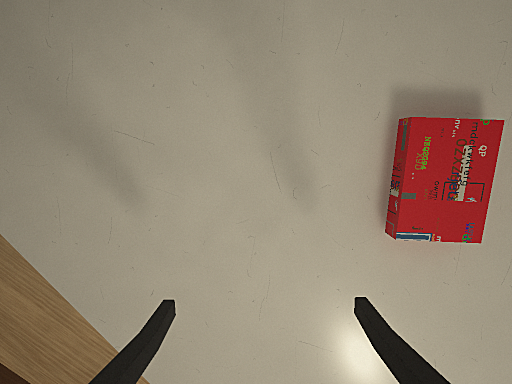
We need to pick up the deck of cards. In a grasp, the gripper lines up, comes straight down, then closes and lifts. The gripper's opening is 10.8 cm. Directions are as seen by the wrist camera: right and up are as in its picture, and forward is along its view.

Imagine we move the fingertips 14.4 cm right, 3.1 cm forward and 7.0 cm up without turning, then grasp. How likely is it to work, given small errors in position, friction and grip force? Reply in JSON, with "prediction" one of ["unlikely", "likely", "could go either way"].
{"prediction": "likely"}
